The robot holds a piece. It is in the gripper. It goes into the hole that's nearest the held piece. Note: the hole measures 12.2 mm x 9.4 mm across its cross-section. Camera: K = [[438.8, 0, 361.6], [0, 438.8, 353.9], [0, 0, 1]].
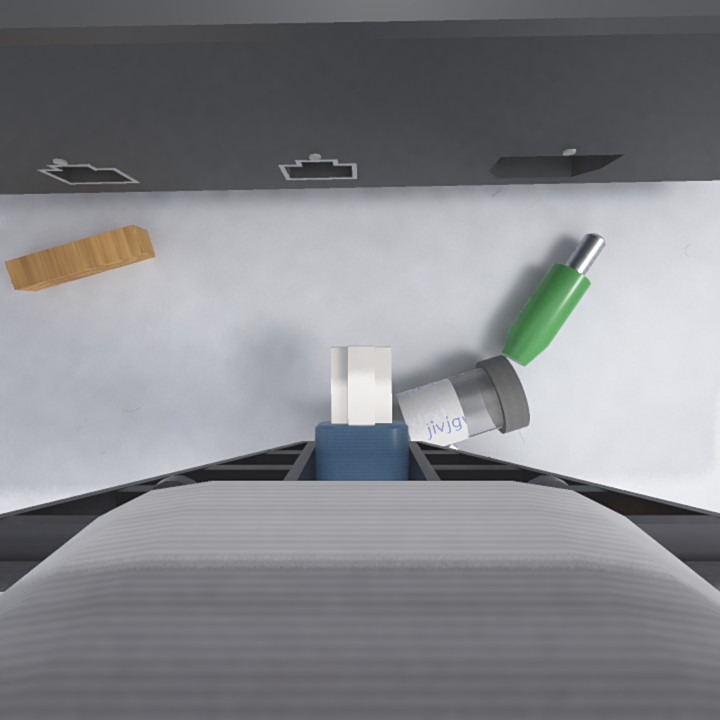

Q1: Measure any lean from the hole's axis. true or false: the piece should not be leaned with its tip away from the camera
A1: true
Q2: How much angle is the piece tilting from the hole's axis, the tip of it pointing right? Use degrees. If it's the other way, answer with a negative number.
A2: 1
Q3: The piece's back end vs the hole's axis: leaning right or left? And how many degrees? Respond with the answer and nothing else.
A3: Left, 1 degree
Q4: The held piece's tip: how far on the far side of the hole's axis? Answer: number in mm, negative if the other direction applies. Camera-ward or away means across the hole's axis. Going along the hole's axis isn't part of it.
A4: 2
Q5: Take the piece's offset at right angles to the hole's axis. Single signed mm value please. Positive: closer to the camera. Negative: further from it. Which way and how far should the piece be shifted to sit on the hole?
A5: 2
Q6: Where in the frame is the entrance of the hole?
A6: (319, 172)
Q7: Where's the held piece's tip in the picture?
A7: (361, 347)
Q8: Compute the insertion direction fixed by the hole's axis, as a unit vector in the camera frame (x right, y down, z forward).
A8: [-0.02, -1.00, -0.10]
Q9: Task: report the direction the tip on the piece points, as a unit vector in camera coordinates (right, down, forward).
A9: [-0.01, -1.00, 0.06]
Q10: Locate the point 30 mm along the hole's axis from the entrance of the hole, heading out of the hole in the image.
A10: (324, 331)
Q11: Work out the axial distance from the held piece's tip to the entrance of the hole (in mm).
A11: 33 mm
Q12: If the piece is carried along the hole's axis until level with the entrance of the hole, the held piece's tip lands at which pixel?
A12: (357, 174)
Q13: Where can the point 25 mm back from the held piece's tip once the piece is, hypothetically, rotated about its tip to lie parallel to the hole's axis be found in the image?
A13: (363, 468)
